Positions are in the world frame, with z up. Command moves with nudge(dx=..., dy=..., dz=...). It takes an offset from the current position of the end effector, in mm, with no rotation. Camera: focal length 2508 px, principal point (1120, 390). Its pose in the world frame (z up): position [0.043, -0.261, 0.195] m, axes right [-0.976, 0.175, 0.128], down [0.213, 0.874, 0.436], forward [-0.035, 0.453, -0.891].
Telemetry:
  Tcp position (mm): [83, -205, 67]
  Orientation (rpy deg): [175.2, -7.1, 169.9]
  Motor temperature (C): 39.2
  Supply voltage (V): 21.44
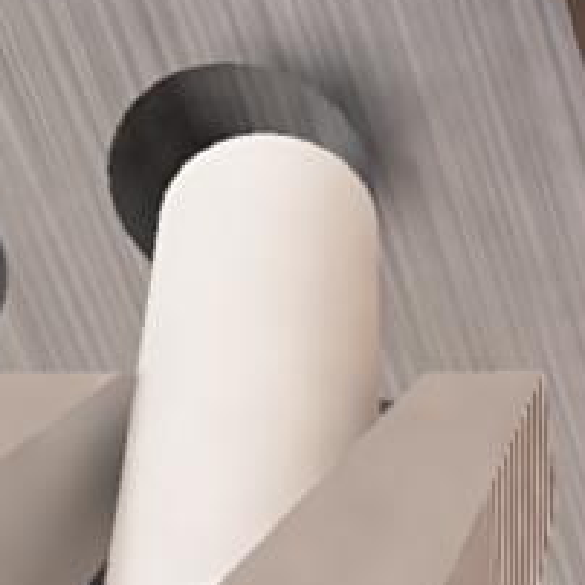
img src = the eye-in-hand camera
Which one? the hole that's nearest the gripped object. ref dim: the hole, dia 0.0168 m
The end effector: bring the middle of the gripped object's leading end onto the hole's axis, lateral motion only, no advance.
nudge(dx=3, dy=-1, dz=0)
